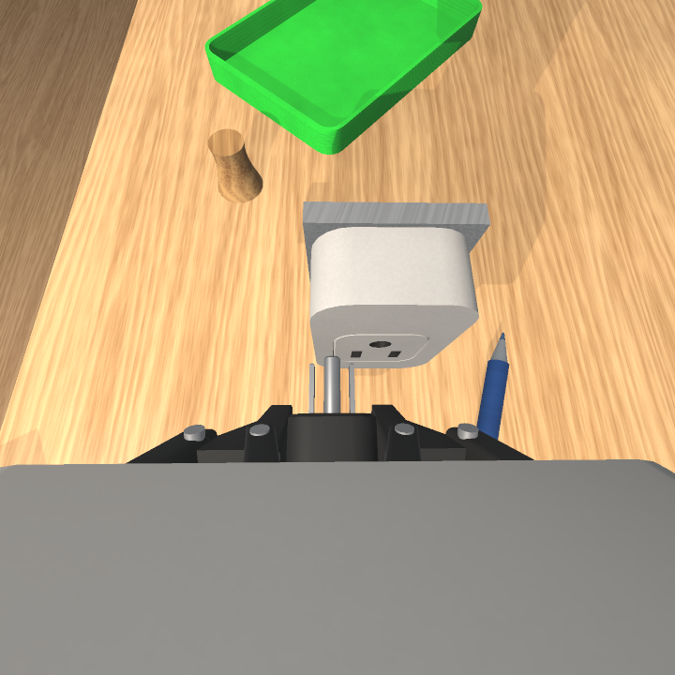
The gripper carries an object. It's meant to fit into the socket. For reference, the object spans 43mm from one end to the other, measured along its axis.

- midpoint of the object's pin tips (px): (331,361)
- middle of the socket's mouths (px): (377,349)
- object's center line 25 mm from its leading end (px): (332,446)
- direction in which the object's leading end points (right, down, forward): [-0.01, -0.96, 0.29]
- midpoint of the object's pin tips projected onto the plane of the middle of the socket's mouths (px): (331,349)

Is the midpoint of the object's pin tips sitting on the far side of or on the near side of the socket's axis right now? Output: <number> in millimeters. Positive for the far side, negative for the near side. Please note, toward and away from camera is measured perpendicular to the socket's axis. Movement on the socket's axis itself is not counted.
-1.3

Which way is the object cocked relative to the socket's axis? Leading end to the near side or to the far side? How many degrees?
near side, 1 degree
